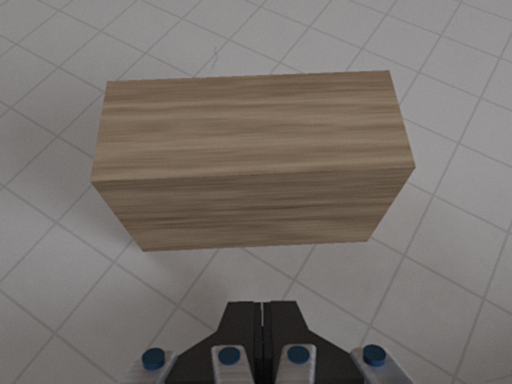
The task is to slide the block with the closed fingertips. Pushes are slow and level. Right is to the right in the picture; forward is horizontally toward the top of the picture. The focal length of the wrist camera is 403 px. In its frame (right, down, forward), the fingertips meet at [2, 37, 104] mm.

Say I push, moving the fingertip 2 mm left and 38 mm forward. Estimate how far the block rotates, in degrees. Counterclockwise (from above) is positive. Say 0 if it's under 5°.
0

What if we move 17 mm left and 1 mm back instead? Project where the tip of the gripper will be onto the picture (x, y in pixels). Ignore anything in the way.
[197, 340]

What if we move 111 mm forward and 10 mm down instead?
[260, 54]

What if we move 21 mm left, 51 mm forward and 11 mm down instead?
[200, 185]

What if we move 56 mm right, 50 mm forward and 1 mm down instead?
[436, 172]
